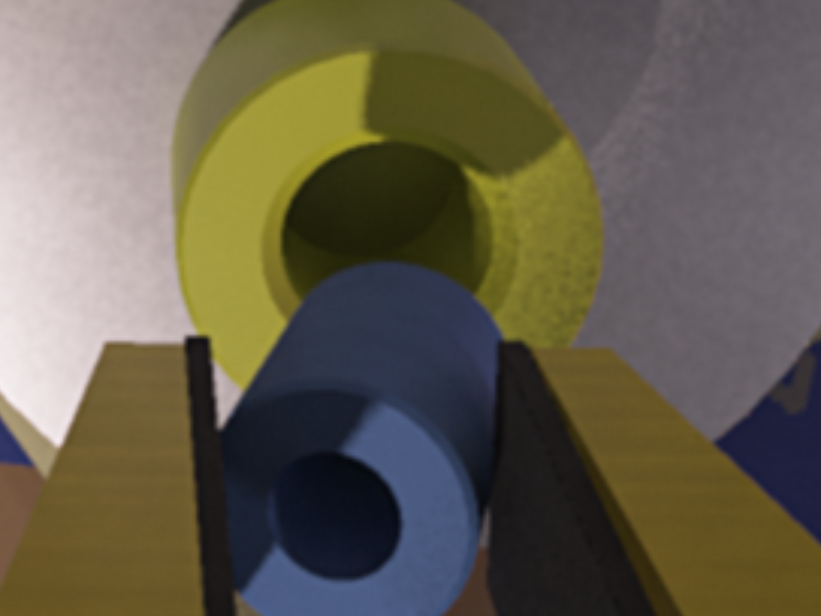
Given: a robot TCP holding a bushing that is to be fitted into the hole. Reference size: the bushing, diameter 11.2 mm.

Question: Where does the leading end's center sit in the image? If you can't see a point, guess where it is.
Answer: [395, 376]
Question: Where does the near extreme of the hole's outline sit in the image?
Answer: [357, 152]
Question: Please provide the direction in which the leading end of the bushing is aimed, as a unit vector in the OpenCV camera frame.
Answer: [0.32, -0.13, 0.94]
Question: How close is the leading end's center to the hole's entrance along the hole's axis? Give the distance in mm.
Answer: 14.6 mm
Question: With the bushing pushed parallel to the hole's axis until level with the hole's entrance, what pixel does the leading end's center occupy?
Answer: [360, 264]
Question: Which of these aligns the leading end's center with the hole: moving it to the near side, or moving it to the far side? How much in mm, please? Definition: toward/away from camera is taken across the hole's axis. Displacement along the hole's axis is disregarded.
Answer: Near side, 0.3 mm
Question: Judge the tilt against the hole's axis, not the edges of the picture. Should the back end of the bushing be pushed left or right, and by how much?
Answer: Right, 13°
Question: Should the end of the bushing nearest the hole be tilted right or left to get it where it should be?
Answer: left
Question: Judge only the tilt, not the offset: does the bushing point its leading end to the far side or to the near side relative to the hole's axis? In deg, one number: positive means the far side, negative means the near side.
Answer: 10
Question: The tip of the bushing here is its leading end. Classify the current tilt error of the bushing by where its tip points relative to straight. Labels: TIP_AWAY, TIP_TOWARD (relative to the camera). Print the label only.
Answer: TIP_AWAY
